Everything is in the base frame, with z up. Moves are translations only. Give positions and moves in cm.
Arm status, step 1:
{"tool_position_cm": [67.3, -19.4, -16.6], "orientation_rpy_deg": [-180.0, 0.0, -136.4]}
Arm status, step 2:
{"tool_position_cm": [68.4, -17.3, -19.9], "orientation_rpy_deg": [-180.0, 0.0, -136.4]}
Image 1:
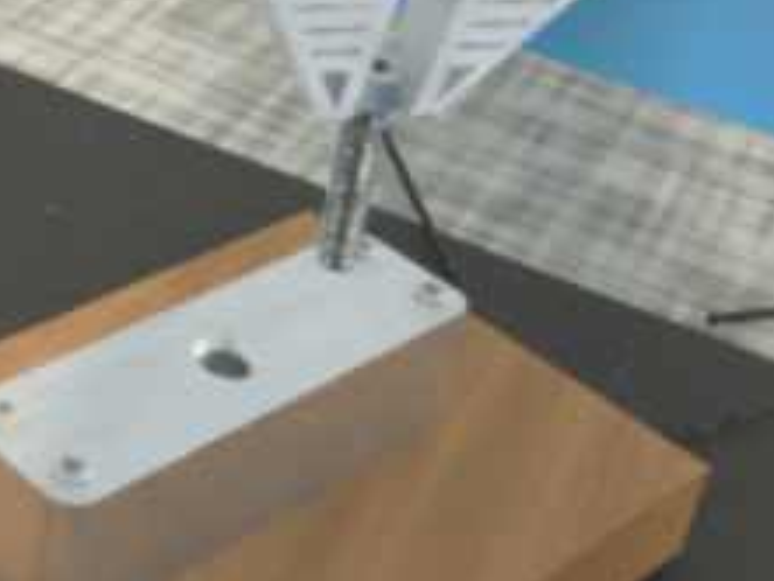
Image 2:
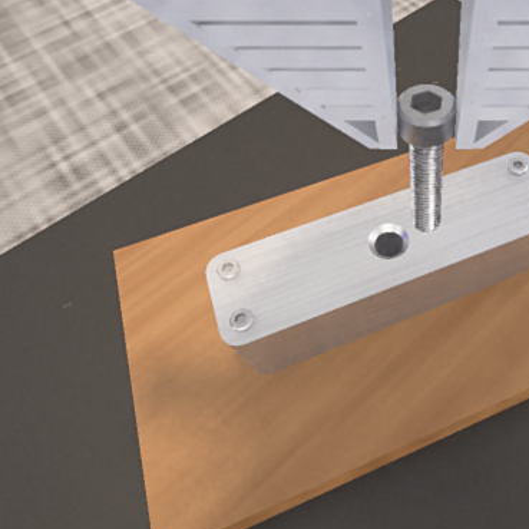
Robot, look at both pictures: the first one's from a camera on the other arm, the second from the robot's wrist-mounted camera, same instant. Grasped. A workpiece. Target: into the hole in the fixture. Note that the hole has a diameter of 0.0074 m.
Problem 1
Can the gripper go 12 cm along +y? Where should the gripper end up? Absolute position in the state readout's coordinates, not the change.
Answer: [68.4, -5.3, -19.9]

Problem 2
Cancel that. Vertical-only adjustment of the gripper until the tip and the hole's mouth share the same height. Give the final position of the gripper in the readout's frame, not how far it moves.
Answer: [68.4, -17.3, -22.1]
